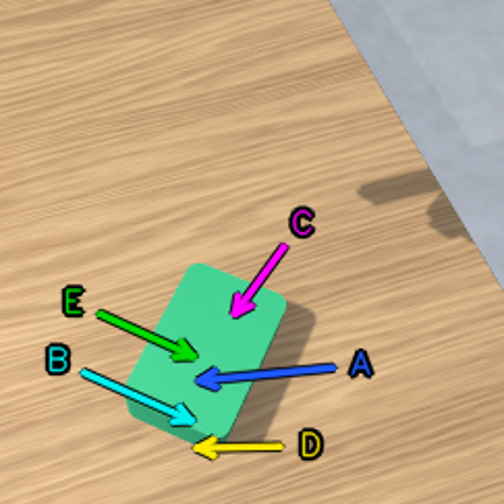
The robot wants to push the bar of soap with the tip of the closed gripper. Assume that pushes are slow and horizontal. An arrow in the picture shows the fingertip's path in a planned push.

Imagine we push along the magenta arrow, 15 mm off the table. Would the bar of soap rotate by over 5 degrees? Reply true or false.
false

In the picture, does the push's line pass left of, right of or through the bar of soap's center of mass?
Through it

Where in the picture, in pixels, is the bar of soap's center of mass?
(205, 355)

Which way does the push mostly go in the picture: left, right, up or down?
down
